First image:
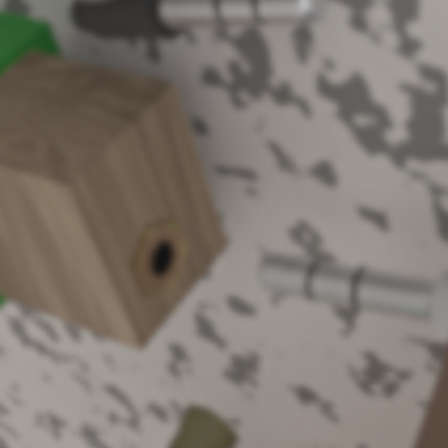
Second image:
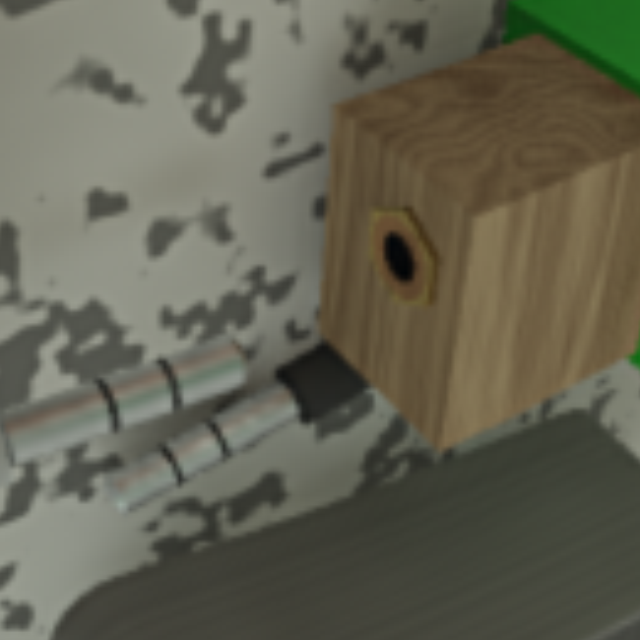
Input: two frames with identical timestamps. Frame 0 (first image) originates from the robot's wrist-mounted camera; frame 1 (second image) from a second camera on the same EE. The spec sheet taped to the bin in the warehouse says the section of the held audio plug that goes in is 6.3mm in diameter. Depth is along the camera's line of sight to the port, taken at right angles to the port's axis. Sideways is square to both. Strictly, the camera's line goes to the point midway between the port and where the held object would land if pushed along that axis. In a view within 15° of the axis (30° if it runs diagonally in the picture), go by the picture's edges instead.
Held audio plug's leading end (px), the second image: (239, 357)
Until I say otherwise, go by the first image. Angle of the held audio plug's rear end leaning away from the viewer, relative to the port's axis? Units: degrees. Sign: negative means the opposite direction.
0
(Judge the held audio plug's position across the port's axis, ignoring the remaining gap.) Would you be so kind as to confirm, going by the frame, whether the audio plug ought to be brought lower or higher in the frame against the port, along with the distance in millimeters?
Lower, 2.9 mm
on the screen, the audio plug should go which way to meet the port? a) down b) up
a
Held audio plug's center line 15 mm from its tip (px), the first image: (351, 286)
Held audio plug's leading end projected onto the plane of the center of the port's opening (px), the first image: (151, 237)
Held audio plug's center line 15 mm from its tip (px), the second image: (120, 400)
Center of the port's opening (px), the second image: (399, 257)
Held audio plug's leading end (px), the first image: (265, 270)
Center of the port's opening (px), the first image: (162, 258)
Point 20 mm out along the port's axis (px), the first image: (260, 288)
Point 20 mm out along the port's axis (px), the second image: (259, 312)
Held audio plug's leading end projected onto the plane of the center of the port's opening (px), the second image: (397, 293)
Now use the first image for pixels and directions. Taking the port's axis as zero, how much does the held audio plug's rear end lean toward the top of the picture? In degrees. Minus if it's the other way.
4
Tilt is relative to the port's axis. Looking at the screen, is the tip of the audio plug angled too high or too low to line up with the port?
Too low
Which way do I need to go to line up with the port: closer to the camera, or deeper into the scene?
Deeper into the scene.
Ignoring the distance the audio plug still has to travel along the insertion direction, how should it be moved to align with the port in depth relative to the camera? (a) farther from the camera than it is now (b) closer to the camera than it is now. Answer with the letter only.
a
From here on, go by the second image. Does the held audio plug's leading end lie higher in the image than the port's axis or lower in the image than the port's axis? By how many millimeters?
4.0 mm lower
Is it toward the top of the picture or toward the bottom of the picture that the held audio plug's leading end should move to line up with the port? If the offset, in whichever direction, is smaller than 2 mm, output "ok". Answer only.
Up
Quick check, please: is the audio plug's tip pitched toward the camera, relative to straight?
Yes
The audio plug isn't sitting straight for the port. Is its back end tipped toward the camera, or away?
Away
